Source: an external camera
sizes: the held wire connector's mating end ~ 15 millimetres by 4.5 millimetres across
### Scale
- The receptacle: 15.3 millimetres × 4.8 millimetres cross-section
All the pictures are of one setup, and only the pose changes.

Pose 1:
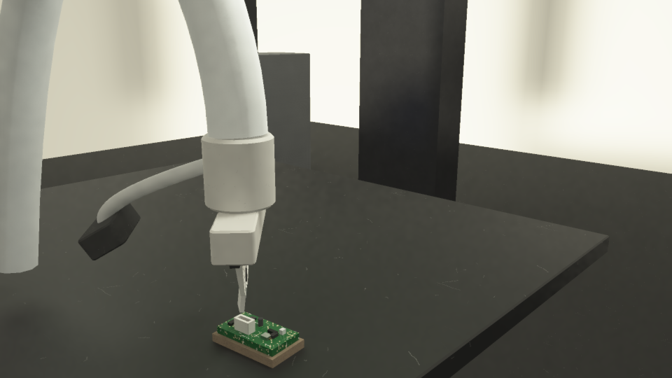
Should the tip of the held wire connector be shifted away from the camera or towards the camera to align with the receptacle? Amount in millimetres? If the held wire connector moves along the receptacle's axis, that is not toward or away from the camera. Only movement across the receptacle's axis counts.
away, 2.9 mm
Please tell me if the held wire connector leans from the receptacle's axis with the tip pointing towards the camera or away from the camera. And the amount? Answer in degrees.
away, 7°
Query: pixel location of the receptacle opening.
(244,318)

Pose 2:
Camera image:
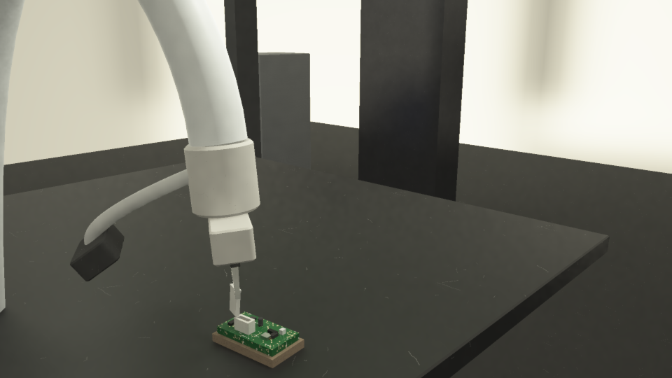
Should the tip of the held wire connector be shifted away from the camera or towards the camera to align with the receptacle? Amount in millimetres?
towards, 10.0 mm
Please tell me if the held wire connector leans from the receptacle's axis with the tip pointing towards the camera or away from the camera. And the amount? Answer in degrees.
away, 4°
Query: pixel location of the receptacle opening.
(244,318)

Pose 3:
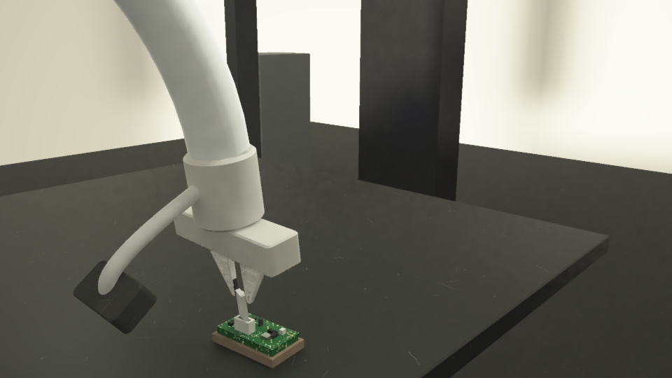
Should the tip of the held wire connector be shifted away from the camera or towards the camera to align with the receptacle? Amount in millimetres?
0.0 mm
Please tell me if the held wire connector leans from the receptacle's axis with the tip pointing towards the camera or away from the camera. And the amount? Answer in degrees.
away, 5°
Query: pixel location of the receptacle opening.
(244,318)

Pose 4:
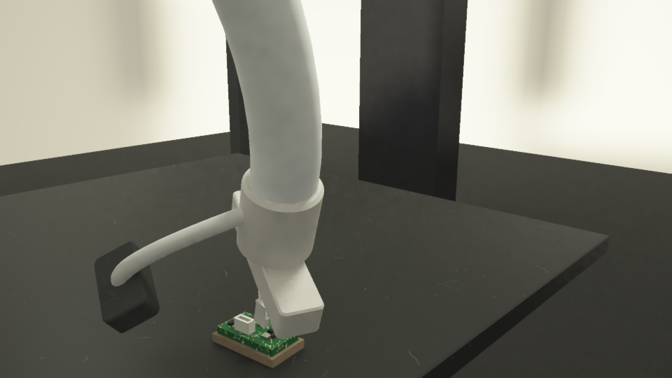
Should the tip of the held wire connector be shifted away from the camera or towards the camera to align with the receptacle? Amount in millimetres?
away, 21.8 mm
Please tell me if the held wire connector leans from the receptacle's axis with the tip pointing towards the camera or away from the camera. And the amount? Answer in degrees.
away, 24°
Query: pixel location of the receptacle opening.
(244,318)

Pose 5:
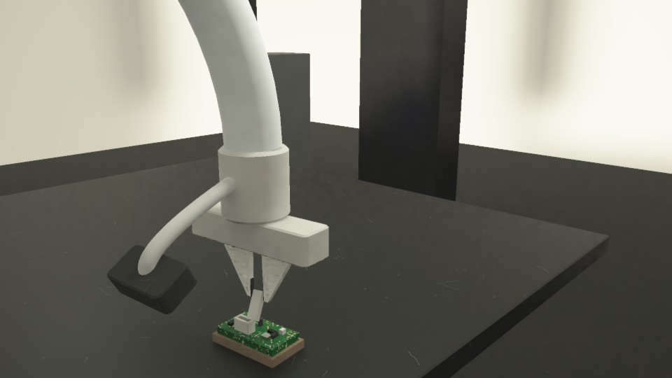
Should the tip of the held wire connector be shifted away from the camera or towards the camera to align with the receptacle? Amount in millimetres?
away, 11.0 mm
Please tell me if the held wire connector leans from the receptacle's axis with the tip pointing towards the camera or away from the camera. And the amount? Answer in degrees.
towards, 25°
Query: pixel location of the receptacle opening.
(244,318)
